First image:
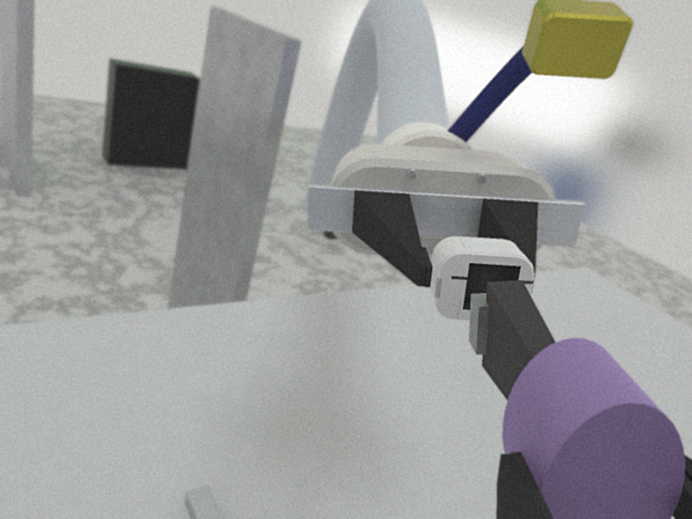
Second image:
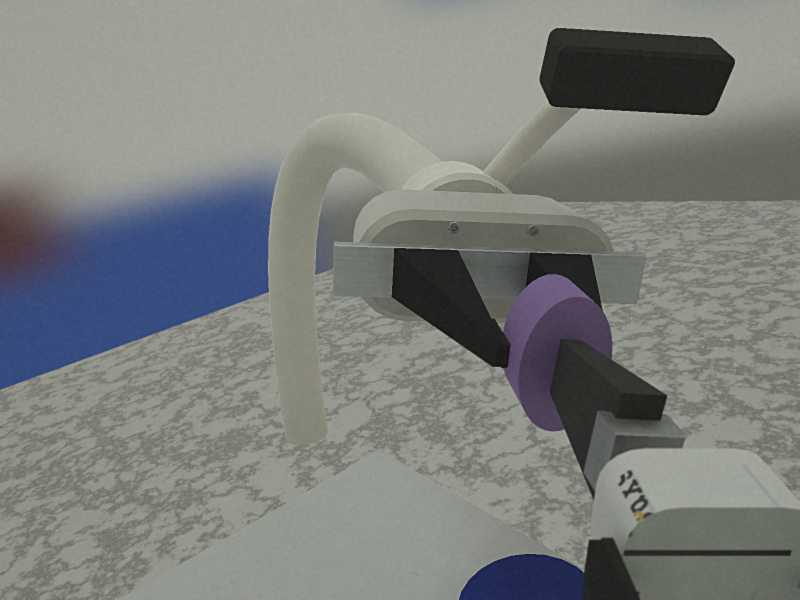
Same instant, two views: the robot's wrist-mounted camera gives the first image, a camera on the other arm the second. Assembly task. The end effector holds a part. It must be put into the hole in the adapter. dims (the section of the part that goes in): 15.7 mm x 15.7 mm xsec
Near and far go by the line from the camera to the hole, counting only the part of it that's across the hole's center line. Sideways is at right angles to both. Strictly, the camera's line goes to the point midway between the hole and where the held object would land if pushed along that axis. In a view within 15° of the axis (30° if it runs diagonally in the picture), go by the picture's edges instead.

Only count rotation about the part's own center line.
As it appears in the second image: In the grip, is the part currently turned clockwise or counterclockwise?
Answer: clockwise
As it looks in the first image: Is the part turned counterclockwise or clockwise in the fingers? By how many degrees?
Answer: 2 deg counterclockwise
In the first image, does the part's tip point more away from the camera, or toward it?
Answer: away
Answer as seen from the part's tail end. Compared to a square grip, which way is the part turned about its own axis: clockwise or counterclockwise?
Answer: counterclockwise
